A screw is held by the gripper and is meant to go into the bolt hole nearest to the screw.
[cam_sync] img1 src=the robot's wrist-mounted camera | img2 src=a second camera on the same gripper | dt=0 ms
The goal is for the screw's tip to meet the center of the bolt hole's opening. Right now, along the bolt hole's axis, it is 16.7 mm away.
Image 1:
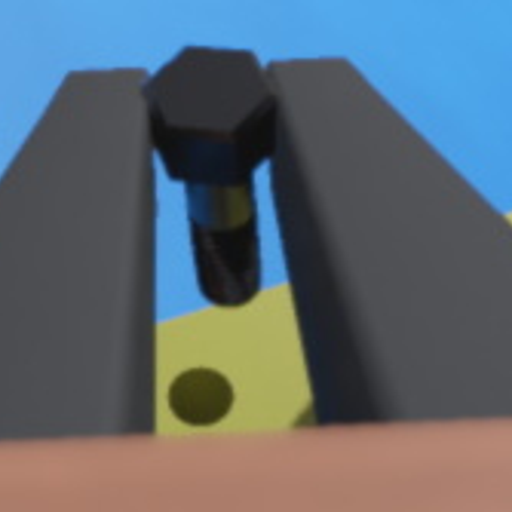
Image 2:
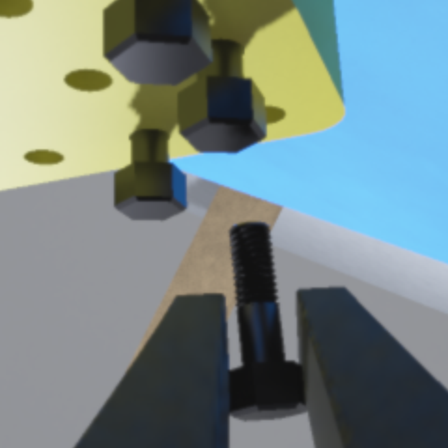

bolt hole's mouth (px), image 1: (200, 396)
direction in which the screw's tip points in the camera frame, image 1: [0.10, 0.75, 0.66]
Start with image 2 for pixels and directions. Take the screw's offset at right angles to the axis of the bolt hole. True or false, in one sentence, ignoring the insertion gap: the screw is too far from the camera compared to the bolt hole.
True, it is too far from the camera.
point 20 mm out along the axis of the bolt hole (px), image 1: (193, 266)
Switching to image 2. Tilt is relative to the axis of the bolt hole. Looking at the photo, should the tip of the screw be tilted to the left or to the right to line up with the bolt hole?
To the right.
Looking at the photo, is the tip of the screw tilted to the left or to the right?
To the left.
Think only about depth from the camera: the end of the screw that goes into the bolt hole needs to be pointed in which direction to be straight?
Toward the camera
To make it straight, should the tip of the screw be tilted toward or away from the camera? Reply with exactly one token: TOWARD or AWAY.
TOWARD
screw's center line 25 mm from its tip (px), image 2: (269, 411)
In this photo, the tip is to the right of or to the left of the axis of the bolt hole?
left
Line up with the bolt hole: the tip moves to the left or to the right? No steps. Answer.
right
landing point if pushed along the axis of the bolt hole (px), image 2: (242, 118)
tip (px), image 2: (249, 228)
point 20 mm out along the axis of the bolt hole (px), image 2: (273, 248)
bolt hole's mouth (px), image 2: (264, 115)
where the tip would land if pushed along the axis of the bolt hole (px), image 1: (232, 388)
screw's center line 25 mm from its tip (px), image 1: (209, 90)
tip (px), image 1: (229, 281)
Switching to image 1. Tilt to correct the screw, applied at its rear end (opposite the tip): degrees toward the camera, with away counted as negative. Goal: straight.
-2°
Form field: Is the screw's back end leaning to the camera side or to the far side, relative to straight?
The back end leans 2° to the camera side.
